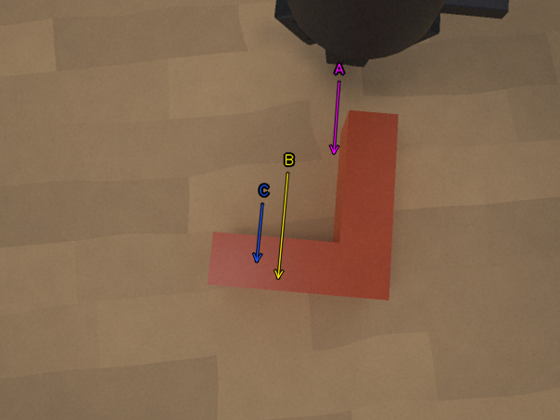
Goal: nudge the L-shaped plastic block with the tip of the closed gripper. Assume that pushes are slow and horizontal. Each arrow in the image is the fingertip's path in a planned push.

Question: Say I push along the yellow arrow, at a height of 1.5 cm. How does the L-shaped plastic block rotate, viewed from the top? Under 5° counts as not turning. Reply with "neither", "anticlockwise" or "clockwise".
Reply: anticlockwise
